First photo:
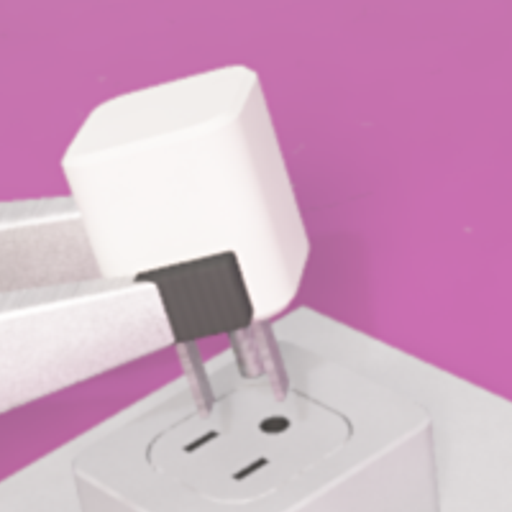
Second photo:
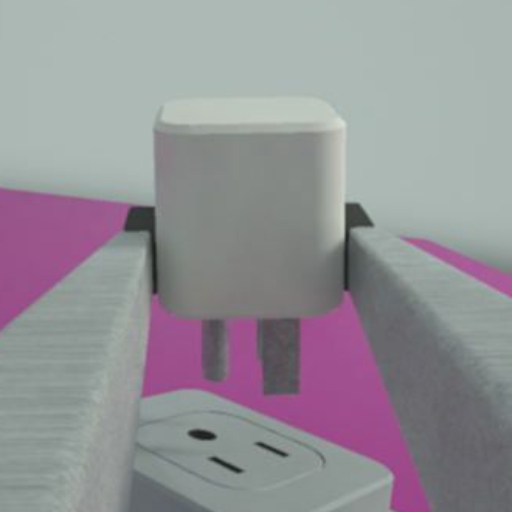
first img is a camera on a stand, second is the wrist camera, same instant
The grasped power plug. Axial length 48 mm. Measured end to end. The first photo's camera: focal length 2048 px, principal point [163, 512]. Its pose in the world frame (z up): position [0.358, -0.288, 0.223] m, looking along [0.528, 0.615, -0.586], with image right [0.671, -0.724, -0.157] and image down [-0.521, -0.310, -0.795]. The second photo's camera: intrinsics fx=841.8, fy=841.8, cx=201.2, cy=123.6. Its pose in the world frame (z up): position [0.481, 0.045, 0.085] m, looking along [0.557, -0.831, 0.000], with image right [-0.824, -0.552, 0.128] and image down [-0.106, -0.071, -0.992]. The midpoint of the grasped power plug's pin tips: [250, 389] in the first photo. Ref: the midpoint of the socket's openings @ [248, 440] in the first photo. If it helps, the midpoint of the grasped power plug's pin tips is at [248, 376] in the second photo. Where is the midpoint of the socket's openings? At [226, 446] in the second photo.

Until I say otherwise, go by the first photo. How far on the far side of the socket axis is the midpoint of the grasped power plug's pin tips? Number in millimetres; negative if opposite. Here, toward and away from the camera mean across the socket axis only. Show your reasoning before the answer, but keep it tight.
The first photo: tip at [250, 389], socket at [248, 440]
The second photo: tip at [248, 376], socket at [226, 446]
Let g be the gap along the axis, d the offset away from the first photo's camera, and s the offset to the right in the first photo
s ≈ 1.6 mm
In the first photo it looks 8.3 mm out along the axis: 0.83 g + 0.56 d = 8.3
In the second photo it looks 2.3 mm across the axis (right is positive): -0.96 d - 0.29 s = 2.3
Solving: g = 11.9 mm, d = -2.9 mm
So: -2.9

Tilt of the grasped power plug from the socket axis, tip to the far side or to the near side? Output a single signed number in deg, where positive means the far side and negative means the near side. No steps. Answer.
-10

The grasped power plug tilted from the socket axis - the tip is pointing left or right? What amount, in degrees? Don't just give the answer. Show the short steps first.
Tip at [250, 389]
30 mm back along its center line: [194, 220]
If it were straight, that would be at [224, 227]
The difference has a component of 28.7 px left
At about 6.46 px/mm, that's 28.7 / 6.46 = 4.4 mm
Its tail end leans asin(4.4 / 30) = 8° that way, so its tip points right
So: Right, 8°

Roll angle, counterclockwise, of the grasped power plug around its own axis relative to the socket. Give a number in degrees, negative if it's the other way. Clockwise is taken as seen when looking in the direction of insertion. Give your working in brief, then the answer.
Across its tip, its midline runs from [209, 398] to [292, 379]
Matched to the socket, that would run from [224, 383] to [277, 395]
So it's rolled about 43° counterclockwise
So: +43
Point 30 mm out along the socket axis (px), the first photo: [223, 286]
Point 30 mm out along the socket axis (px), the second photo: [248, 277]
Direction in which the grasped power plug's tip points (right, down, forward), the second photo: [0.02, 0.98, 0.18]
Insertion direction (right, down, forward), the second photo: [-0.13, 0.99, 0.00]
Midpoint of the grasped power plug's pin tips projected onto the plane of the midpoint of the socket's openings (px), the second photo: [240, 443]
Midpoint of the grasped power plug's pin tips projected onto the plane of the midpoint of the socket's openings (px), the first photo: [259, 448]

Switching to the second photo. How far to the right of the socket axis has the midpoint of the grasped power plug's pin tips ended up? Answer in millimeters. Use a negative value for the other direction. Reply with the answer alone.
+2.2

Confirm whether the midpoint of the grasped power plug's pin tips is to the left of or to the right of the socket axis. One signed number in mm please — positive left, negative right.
-2.2
